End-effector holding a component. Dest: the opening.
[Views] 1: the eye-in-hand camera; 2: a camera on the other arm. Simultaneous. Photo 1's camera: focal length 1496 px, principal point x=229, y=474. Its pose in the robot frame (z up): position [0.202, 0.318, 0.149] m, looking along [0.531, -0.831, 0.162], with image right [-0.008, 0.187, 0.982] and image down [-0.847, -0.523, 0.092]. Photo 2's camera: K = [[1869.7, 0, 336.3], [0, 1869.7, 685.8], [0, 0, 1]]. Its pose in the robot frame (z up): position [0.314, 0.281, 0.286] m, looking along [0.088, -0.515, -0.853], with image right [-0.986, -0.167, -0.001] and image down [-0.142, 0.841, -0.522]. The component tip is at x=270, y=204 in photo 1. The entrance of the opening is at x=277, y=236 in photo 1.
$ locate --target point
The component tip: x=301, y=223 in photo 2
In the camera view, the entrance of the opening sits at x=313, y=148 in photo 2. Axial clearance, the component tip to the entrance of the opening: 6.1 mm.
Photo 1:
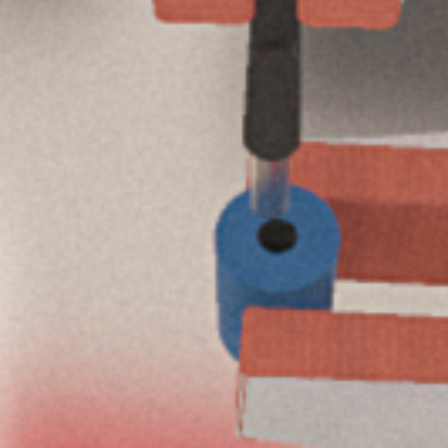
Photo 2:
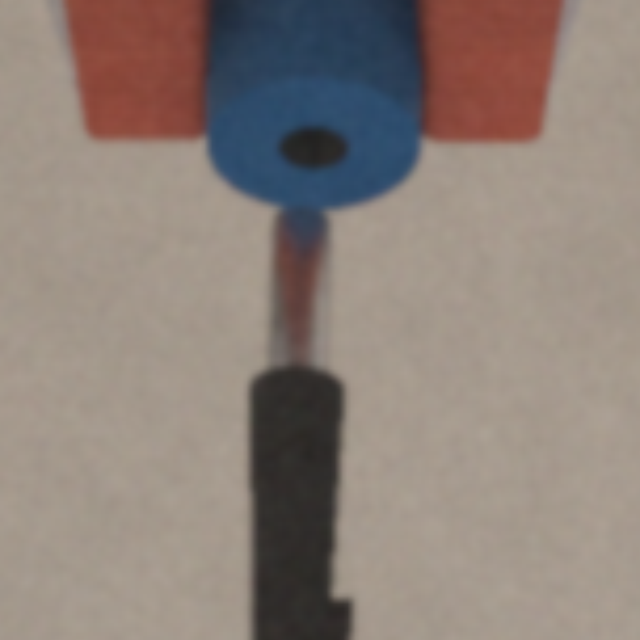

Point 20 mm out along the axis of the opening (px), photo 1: x=280, y=147
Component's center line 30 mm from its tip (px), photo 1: x=274, y=50
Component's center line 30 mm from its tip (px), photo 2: x=292, y=583
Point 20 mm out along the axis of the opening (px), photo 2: x=313, y=376
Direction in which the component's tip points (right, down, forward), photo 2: [0.02, -0.94, 0.35]
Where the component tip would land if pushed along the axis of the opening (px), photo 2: x=301, y=156
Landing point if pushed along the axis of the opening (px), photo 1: x=269, y=229
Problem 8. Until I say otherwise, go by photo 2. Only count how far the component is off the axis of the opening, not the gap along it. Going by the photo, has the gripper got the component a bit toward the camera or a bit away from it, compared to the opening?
A bit away from the camera, 1.1 mm.
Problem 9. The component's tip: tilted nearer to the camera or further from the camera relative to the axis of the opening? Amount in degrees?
0°
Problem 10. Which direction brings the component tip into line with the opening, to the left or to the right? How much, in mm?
Right, 1.0 mm
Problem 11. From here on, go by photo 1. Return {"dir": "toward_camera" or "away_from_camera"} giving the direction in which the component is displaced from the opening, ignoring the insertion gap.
{"dir": "away_from_camera"}
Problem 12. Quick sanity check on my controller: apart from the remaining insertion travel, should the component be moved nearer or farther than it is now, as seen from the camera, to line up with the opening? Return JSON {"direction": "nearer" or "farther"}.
{"direction": "nearer"}
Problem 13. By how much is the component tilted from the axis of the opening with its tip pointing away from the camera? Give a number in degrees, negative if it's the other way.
-1
